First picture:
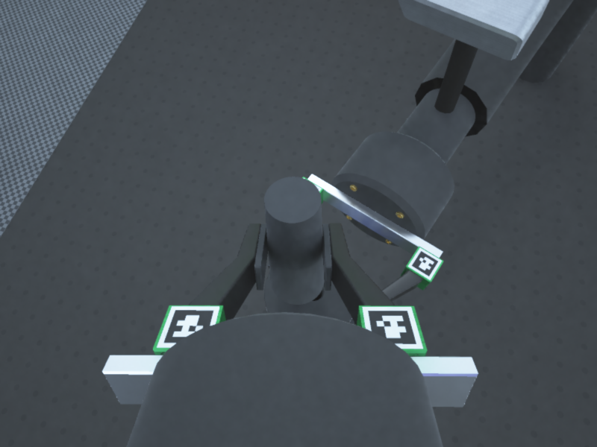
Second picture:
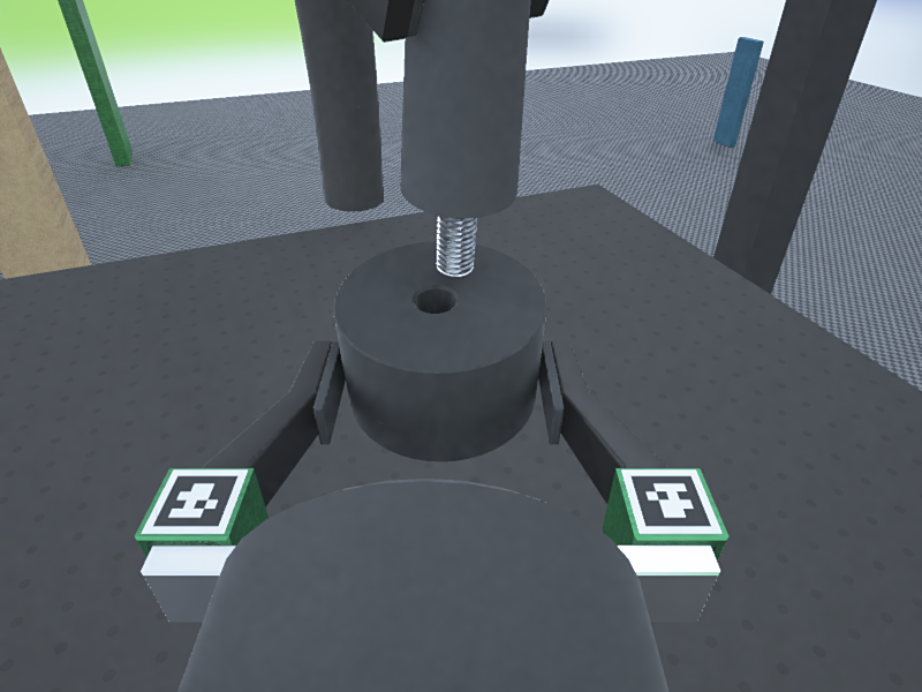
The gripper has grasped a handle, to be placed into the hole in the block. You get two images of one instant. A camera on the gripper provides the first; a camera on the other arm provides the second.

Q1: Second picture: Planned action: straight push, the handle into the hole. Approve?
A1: No. Swing the handle's back end 2.7 degrees left, pivoting on its tip. Shift the handle 0.53 cm left and 0.81 cm toward the camera. Then guide it straight in.
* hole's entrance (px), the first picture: x=313, y=291
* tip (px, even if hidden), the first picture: x=298, y=295
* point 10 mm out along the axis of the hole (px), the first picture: x=314, y=285
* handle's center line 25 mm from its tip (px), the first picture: x=297, y=277
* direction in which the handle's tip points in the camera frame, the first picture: [0.02, 0.53, 0.85]
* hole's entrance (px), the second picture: x=435, y=298
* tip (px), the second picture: x=455, y=267
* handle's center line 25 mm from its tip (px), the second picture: x=459, y=179
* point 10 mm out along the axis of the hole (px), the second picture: x=434, y=266
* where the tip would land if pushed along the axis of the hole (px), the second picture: x=455, y=280
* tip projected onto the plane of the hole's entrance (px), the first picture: x=298, y=297

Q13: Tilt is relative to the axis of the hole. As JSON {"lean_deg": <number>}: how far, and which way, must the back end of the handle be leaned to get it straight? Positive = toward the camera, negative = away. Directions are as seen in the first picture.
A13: {"lean_deg": 2.7}

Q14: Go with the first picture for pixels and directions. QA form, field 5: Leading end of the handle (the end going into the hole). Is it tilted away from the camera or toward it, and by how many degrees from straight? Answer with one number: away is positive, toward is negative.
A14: -2.7°
